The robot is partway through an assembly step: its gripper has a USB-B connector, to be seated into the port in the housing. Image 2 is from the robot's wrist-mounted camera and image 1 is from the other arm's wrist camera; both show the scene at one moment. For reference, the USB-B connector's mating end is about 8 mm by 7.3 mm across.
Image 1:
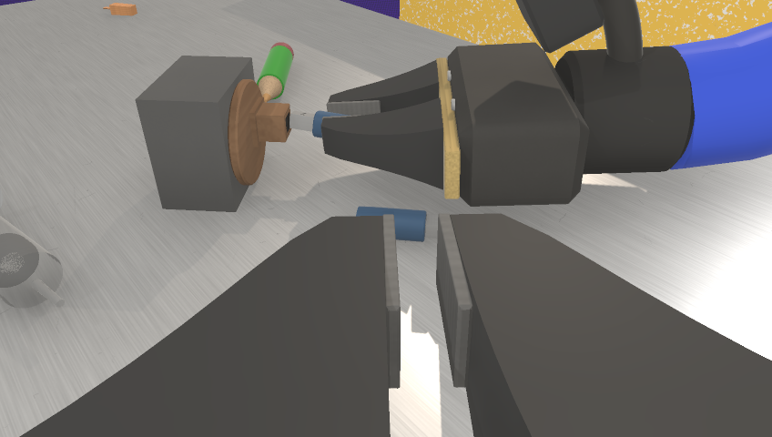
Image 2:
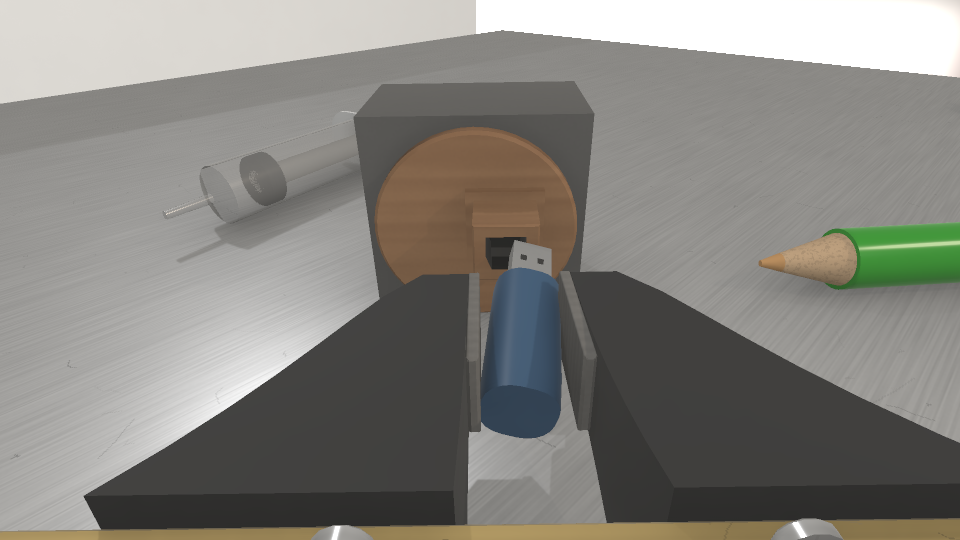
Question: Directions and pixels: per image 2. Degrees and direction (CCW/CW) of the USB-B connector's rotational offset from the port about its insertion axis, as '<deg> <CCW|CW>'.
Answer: 14 CW
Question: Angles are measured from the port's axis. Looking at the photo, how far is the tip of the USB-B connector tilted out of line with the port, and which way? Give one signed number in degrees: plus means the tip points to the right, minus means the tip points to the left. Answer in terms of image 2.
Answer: 5°
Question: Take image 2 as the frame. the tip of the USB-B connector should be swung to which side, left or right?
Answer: left
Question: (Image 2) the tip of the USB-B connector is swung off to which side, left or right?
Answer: right
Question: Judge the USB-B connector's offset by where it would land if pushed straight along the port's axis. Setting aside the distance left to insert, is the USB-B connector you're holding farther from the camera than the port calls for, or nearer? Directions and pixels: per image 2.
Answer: Farther
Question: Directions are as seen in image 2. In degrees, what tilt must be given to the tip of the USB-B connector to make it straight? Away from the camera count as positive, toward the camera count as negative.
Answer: +5°
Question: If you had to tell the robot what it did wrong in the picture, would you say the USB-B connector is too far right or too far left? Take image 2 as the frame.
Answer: I'd say it's too far right.
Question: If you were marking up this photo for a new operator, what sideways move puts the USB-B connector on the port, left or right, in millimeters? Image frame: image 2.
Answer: Left, 5 mm
